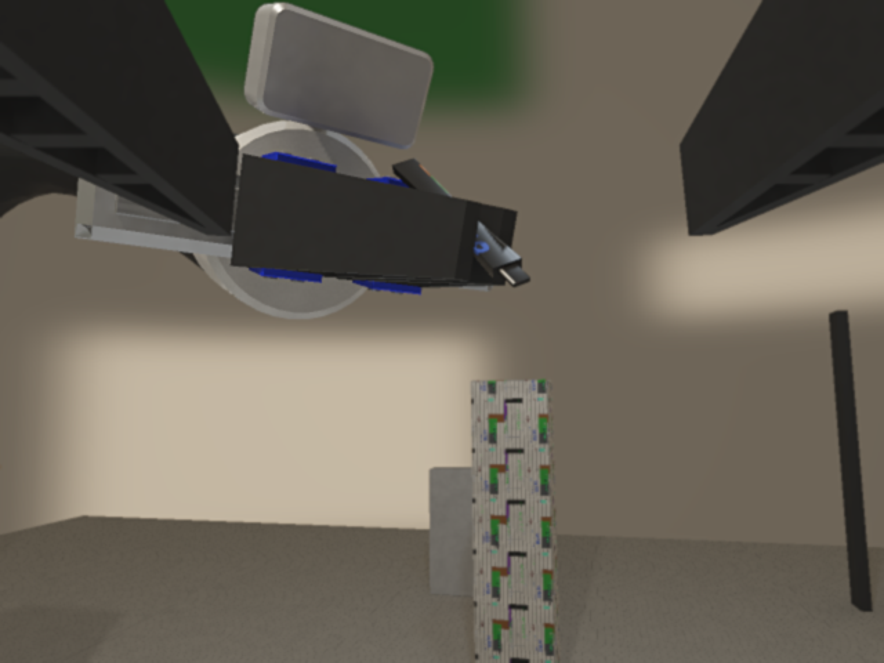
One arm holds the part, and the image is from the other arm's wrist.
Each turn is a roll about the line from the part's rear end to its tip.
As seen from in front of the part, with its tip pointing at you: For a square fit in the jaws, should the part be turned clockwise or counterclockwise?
clockwise
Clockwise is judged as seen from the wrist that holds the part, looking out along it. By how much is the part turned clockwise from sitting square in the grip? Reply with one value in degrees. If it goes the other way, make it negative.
29
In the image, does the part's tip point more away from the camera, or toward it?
toward
